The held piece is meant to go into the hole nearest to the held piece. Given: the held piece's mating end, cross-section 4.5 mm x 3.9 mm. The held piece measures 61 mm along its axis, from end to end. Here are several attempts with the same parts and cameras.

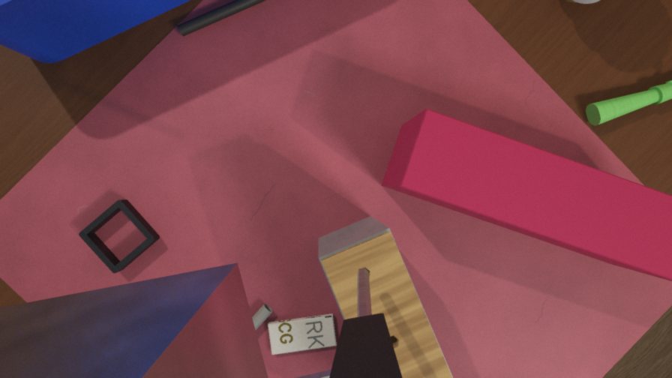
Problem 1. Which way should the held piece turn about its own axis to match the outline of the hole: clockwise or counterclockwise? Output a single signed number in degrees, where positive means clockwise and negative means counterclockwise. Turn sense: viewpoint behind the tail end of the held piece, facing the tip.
-7

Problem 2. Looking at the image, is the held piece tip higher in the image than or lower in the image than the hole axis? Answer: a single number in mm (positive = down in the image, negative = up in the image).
-3

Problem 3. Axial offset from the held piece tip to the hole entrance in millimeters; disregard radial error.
Hard to tell from nearly end-on: roughly 3 to 21 mm. A side view would settle it.

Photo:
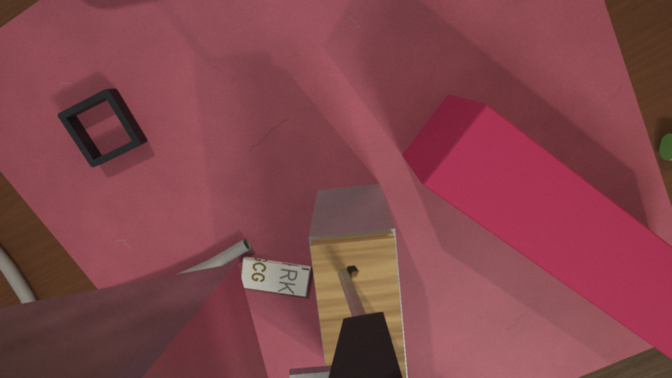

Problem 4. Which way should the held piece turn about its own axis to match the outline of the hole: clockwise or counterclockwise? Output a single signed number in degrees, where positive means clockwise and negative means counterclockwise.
-6

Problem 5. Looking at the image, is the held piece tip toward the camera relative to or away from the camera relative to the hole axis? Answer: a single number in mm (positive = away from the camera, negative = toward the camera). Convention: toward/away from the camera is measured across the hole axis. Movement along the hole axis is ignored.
0
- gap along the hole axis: 0 mm

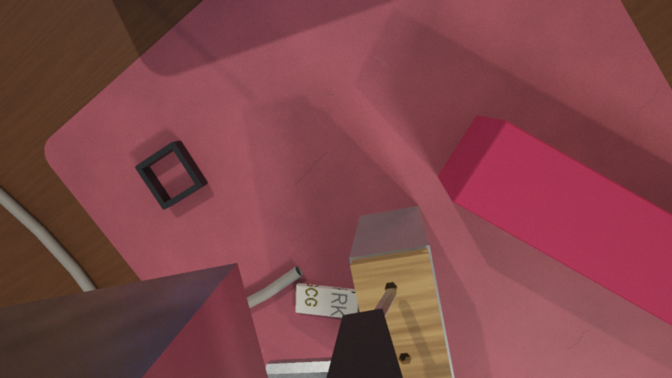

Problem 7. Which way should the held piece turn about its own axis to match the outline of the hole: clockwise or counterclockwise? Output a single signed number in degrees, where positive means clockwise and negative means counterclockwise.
0

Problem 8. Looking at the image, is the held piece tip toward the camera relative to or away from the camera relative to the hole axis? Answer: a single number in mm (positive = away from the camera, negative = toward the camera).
-2
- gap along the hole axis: 10 mm

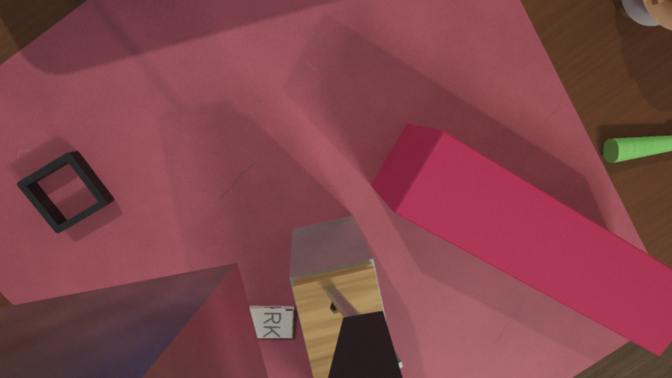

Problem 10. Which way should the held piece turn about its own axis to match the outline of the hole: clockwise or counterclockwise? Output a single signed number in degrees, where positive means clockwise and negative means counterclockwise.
13

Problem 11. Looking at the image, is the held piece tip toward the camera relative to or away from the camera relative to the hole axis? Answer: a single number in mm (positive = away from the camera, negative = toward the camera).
-6
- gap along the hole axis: 1 mm

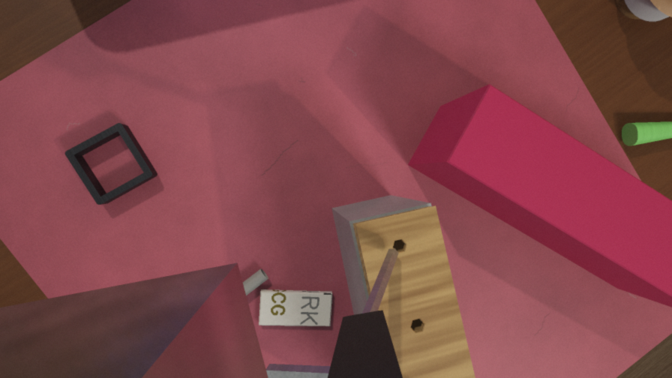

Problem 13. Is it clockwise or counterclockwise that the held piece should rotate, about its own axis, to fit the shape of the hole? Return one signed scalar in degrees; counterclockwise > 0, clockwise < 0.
0

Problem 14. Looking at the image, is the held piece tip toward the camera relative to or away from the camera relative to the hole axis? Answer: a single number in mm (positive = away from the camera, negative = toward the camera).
-2
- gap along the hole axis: 3 mm

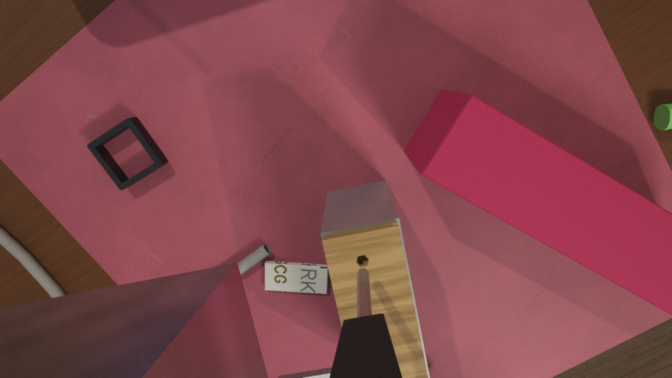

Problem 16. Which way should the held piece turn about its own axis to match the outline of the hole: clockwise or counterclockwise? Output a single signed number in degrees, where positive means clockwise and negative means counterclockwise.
0

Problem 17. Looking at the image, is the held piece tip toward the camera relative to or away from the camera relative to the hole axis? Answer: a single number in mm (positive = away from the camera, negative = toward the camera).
0
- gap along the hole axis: 12 mm

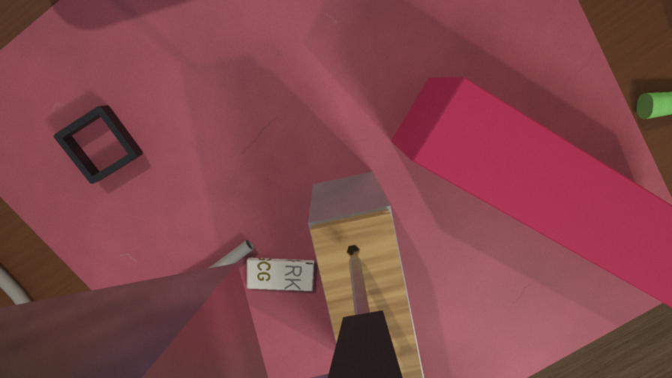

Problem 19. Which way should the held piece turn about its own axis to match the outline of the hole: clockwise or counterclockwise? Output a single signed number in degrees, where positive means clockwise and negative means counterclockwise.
3

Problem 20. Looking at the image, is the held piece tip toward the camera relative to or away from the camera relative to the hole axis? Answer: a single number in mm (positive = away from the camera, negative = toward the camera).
1
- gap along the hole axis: 6 mm

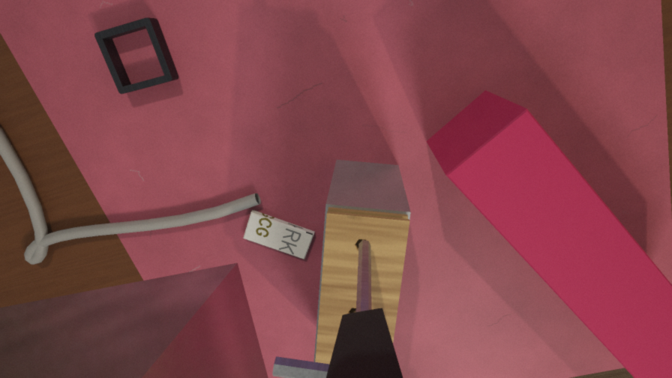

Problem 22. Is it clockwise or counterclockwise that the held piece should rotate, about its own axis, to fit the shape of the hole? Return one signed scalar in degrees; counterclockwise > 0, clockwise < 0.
2

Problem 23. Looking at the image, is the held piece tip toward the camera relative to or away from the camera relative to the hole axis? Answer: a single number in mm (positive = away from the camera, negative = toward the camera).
-3
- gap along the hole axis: 7 mm
